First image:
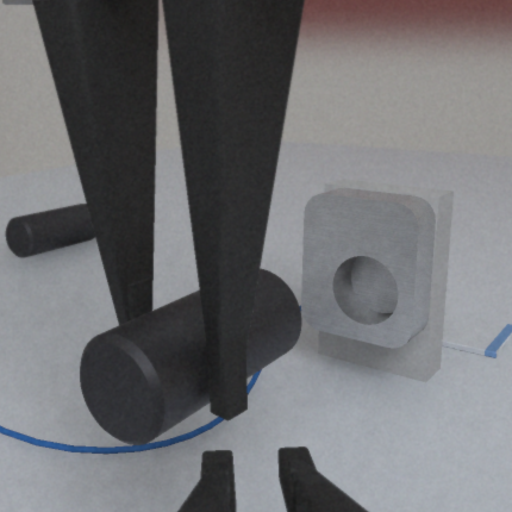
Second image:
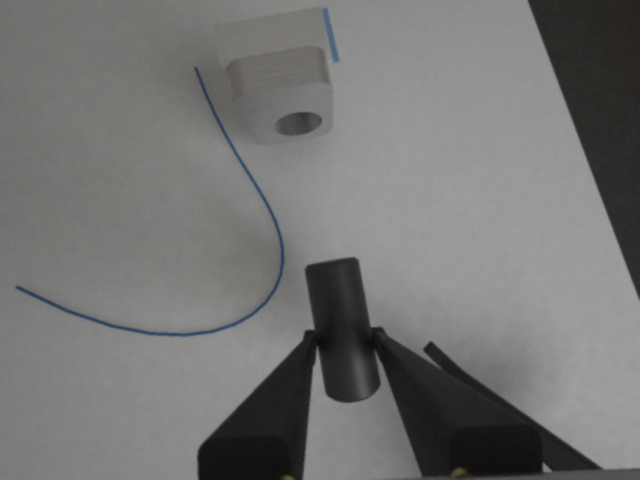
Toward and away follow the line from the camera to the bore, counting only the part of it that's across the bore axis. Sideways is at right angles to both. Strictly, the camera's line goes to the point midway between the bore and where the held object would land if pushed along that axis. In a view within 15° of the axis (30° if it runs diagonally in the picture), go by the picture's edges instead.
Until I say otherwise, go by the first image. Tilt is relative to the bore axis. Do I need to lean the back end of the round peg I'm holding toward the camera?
Yes.
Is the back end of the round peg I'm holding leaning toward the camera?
No.
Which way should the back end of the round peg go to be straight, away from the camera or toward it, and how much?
Toward the camera, 1.8 degrees.
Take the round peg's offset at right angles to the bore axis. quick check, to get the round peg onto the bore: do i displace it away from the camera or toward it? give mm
away from the camera, 13 mm
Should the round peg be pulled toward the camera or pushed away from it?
pushed
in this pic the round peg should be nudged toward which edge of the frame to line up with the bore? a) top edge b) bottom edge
b
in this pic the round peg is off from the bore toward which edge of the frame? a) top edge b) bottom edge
a
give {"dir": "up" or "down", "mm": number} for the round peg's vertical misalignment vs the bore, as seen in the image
{"dir": "up", "mm": 11}
